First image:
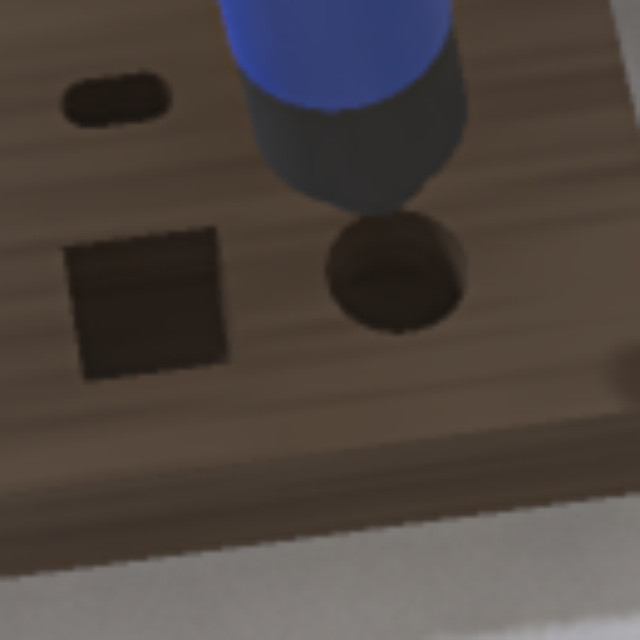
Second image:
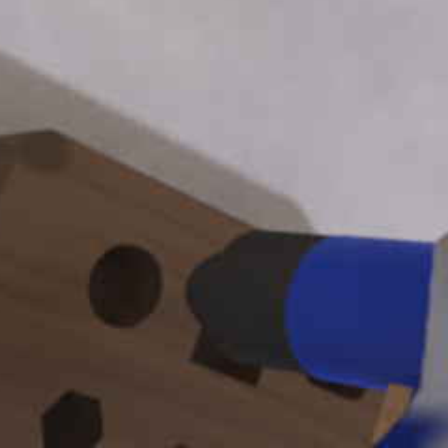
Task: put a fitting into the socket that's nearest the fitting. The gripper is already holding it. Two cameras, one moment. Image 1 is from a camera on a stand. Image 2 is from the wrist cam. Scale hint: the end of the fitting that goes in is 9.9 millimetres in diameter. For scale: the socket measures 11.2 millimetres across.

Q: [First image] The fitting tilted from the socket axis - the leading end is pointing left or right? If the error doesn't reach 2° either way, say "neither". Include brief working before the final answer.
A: Leading end at (373, 175)
20 mm back along its center line: (343, 37)
If it were straight, that would be at (380, 34)
The difference has a component of 36.0 px left
At about 13.76 px/mm, that's 36.0 / 13.76 = 2.6 mm
Its back end leans asin(2.6 / 20) = 7° that way, so its leading end points right
Final answer: Right
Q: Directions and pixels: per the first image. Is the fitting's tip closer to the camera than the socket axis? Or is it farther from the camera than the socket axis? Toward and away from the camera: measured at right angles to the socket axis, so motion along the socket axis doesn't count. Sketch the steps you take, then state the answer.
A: The first image: leading end at (373, 175), socket at (396, 271)
The second image: leading end at (207, 289), socket at (125, 285)
Let g be the gap along the axis, d the offset away from the first image's camera, and s the offset to the right in the first image
s ≈ -2.2 mm
In the first image it looks 7.1 mm out along the axis: 0.5 g + 0.87 d = 7.1
In the second image it looks 10.1 mm out along the axis: 0.49 g - 0.43 d - 0.76 s = 10.1
Solving: g = 16.2 mm, d = -1.1 mm
Final answer: Closer
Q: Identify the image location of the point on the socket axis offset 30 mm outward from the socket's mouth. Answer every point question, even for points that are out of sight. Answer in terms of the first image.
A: (407, 69)
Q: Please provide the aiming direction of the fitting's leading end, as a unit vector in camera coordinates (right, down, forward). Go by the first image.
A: [0.16, 0.53, 0.83]
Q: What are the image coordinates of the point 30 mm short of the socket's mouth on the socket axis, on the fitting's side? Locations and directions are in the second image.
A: (253, 291)
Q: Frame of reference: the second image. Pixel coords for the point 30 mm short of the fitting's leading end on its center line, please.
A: (378, 312)
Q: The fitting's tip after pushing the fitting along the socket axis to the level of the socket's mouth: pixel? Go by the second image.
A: (141, 286)
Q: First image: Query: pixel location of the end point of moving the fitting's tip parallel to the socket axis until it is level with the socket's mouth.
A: (368, 282)
